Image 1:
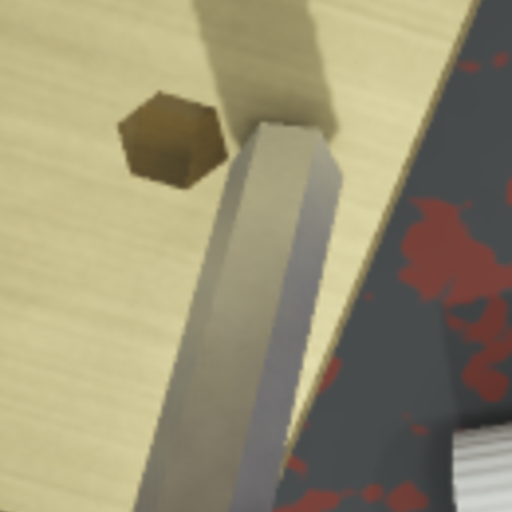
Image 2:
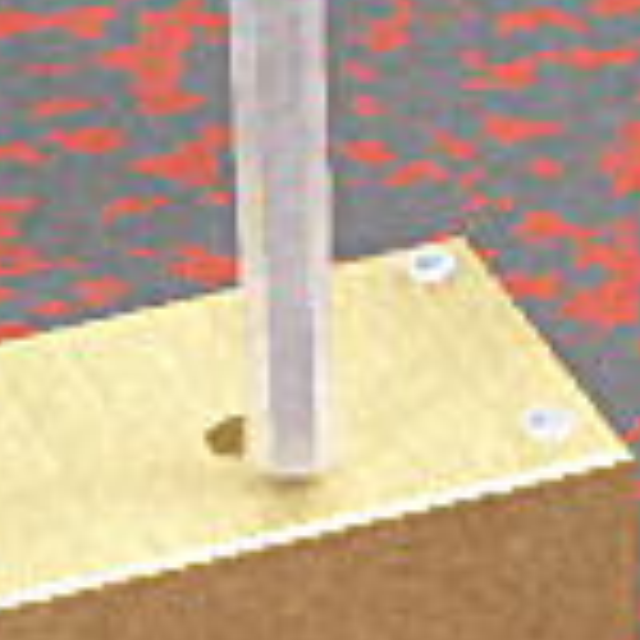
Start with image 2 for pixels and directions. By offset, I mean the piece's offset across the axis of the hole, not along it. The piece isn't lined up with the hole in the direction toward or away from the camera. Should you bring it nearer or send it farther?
Farther
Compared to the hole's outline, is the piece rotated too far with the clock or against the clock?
against
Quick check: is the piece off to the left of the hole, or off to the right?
It's off to the right.
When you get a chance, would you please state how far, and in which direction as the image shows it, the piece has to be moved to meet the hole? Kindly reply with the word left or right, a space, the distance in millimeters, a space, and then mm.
left 3.7 mm
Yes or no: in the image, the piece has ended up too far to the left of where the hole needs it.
No
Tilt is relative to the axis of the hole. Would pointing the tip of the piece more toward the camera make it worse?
Yes
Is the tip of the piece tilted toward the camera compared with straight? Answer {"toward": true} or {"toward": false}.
{"toward": true}
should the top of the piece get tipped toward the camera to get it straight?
yes
